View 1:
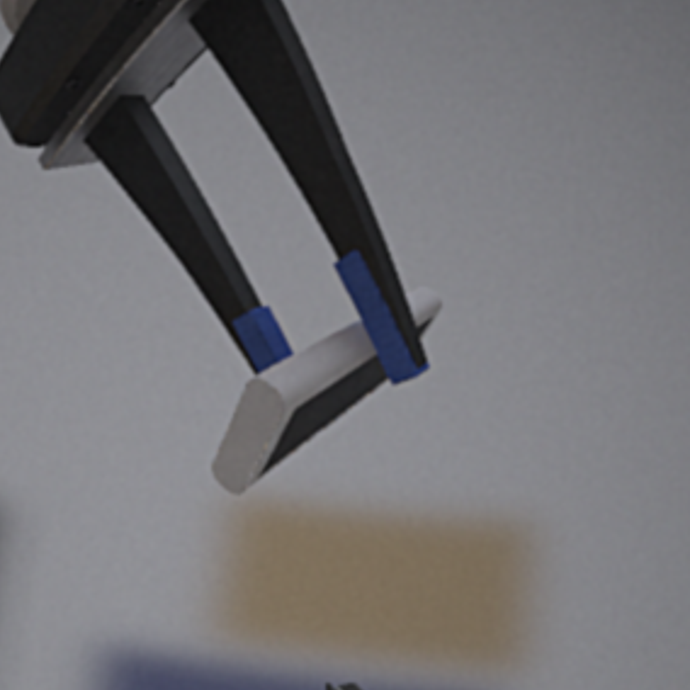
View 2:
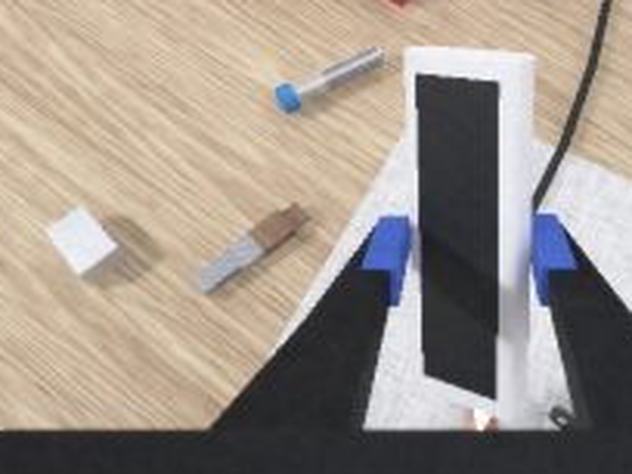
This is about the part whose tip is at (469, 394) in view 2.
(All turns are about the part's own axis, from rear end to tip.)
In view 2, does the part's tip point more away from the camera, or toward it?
Away
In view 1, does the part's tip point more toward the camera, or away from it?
Toward
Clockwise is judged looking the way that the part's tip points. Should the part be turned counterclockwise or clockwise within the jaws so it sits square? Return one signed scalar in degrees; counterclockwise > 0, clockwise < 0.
31
